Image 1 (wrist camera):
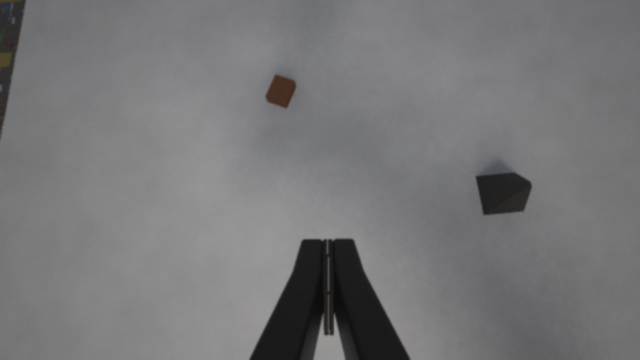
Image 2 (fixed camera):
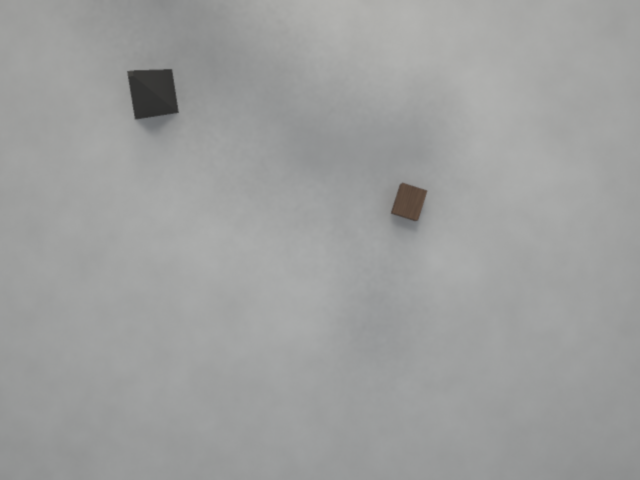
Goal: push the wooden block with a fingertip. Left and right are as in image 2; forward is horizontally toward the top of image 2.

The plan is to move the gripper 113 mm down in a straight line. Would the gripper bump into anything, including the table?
No.
